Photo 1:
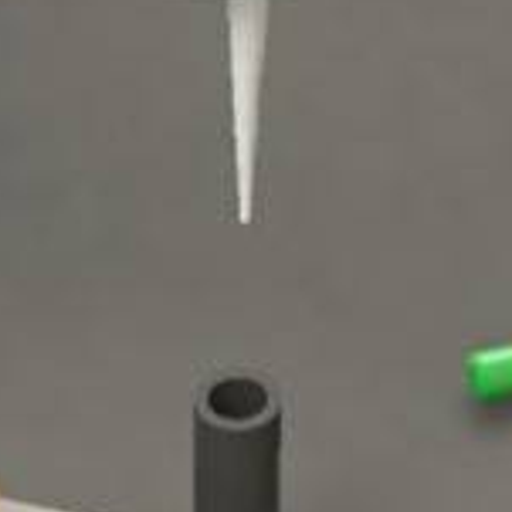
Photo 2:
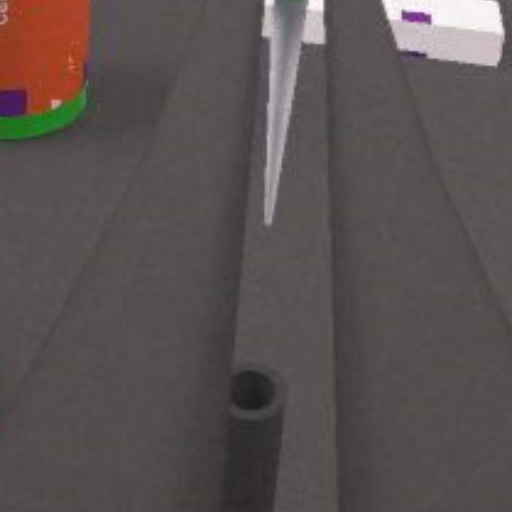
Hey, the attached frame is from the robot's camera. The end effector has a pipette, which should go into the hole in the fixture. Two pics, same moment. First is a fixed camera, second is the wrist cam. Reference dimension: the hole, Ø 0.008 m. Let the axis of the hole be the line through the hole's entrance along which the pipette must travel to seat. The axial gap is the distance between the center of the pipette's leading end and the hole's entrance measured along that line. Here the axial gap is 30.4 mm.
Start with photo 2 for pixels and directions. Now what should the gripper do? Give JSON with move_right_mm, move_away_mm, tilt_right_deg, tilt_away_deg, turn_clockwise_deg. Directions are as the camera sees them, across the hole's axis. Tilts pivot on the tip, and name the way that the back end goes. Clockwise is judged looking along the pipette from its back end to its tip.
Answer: {"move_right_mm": 0.0, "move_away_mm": -0.7, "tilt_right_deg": 0, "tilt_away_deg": 0, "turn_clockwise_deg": 0}
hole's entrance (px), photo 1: x=237, y=398
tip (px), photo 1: x=245, y=219
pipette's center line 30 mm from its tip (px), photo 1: x=248, y=27
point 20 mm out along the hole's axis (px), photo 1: x=239, y=281
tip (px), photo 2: x=267, y=223
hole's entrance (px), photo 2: x=250, y=389
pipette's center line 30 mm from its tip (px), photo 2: x=286, y=44
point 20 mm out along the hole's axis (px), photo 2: x=261, y=283
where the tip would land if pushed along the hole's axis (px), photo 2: x=251, y=386
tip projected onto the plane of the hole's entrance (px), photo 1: x=242, y=399
